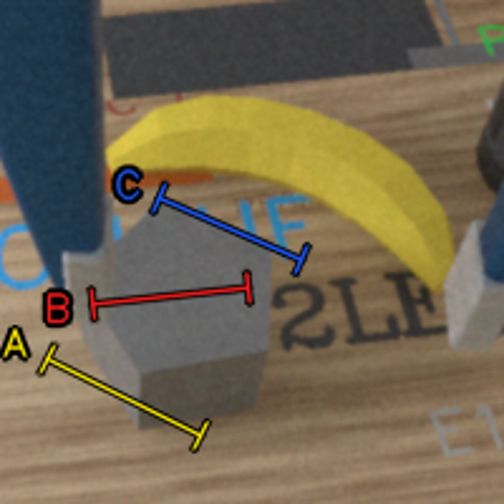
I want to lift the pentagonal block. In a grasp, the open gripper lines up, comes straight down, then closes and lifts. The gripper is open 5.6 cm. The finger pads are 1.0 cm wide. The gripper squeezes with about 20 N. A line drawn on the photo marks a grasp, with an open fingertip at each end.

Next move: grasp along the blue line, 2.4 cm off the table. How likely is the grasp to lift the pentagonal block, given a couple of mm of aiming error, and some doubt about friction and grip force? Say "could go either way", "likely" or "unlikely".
unlikely
